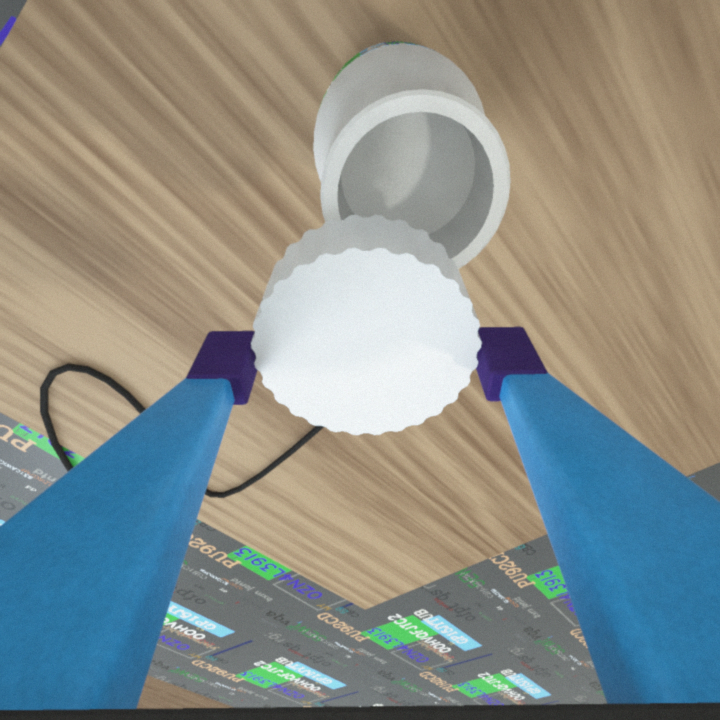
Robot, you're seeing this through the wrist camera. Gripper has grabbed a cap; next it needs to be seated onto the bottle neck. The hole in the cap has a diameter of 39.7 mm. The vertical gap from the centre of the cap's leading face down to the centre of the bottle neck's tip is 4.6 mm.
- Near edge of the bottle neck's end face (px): [407, 96]
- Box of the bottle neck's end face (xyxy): [324, 95, 507, 280]
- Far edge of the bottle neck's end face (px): [421, 280]
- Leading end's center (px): [365, 312]
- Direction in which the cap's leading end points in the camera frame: [0.00, -0.59, 0.81]
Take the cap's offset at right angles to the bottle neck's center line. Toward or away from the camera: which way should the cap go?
Toward the camera
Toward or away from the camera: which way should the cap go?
Toward the camera
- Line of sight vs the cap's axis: 31 degrees
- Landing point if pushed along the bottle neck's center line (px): [365, 302]
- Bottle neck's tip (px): [415, 199]
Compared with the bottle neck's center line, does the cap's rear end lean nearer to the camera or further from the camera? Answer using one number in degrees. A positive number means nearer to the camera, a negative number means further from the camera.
0
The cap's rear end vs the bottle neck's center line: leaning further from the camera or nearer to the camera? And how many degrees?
0 degrees
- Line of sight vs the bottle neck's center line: 18 degrees
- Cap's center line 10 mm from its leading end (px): [366, 336]
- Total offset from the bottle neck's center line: 26.0 mm
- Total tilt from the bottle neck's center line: 0 degrees
